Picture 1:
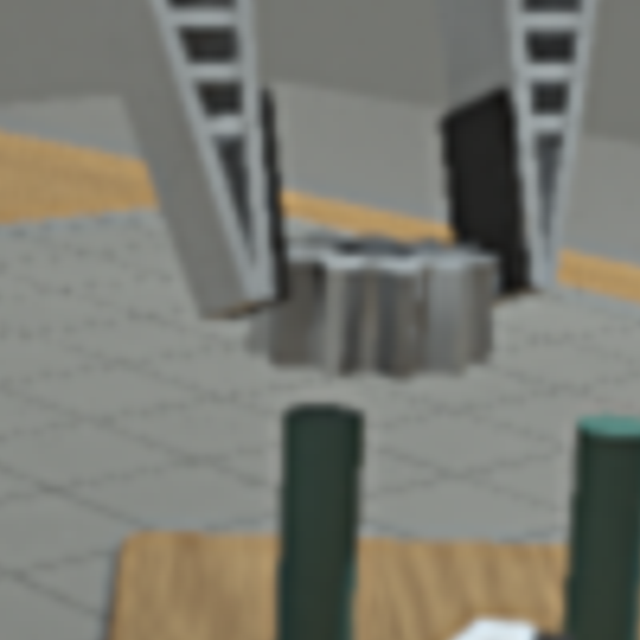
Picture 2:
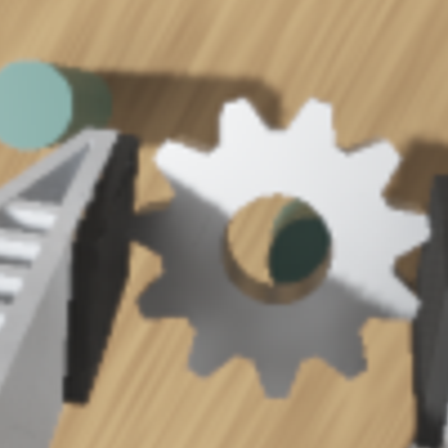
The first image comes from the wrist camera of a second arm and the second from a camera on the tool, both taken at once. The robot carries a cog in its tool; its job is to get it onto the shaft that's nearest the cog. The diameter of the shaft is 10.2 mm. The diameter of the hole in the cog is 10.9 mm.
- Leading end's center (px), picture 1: [369, 354]
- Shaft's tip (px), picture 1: [324, 414]
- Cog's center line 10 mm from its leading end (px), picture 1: [373, 273]
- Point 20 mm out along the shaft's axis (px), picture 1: [332, 254]
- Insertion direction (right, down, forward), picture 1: [-0.07, 0.96, 0.26]
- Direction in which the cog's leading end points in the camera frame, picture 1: [-0.06, 0.97, 0.23]
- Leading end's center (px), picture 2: [280, 233]
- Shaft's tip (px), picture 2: [312, 261]
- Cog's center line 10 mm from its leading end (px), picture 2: [277, 245]
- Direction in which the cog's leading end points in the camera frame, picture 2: [0.06, 0.02, 1.00]
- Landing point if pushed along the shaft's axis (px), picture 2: [281, 227]
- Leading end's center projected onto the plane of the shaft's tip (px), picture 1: [365, 419]

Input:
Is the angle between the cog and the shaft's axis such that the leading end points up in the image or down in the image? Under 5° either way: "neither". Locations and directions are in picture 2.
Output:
neither

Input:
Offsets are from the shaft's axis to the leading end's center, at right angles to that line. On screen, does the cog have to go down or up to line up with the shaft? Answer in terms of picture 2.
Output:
Down

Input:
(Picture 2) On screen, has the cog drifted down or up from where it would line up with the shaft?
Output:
Up

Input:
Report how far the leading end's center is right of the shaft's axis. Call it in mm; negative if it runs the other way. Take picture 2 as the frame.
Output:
-3.6

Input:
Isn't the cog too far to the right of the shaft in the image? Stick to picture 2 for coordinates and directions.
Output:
No
